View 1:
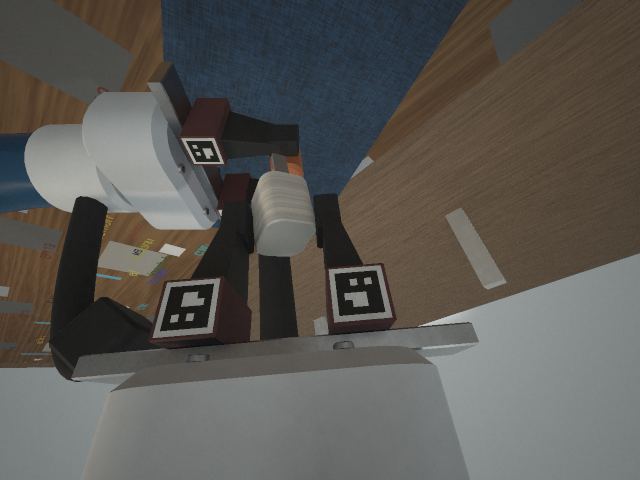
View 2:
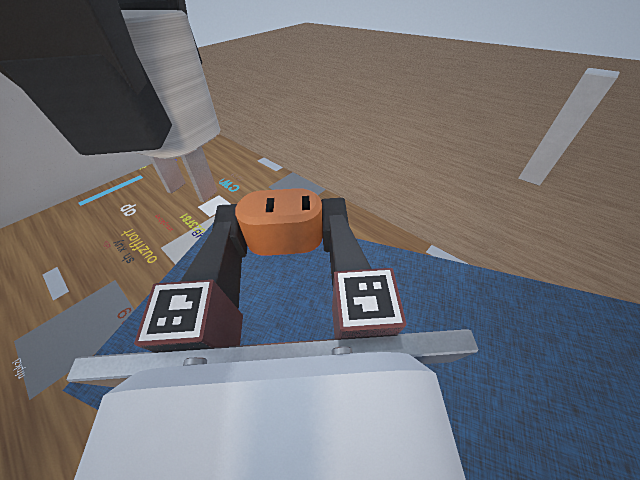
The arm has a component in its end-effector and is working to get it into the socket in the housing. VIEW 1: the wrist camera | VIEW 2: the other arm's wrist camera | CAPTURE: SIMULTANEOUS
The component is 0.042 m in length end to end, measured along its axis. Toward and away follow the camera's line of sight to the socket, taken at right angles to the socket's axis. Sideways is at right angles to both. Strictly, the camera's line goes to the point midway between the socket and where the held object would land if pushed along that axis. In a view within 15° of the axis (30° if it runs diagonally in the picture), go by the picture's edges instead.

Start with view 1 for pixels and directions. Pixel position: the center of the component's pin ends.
(274, 165)
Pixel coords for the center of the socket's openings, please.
(286, 191)
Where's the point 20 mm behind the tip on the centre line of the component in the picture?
(279, 197)
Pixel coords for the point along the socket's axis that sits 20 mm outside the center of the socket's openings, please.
(289, 218)
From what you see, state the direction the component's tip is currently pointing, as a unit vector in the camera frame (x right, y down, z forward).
[-0.20, -0.83, 0.52]
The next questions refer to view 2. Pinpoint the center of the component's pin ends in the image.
(193, 192)
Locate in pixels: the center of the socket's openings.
(288, 203)
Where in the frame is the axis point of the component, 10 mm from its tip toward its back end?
(180, 163)
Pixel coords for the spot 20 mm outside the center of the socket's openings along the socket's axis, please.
(279, 152)
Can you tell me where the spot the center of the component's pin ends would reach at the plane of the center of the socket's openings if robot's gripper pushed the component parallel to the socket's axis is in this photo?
(205, 216)
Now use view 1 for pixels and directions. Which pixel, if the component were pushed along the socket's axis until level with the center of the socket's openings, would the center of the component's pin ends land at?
(273, 151)
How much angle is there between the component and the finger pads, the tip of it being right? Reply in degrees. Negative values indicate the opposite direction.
-7.1
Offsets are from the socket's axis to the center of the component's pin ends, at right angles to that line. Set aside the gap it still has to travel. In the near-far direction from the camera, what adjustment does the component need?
Move it farther from the camera.
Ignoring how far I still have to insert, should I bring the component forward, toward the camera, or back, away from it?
I should bring it back.
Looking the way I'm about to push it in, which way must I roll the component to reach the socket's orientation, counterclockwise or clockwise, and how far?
Counterclockwise, 25.5°.
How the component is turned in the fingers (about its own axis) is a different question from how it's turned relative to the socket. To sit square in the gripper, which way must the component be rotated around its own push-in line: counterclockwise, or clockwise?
It must be rotated counterclockwise, by 27.6 degrees.
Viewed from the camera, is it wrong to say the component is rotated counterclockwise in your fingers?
Yes
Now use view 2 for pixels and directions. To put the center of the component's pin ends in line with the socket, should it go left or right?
right
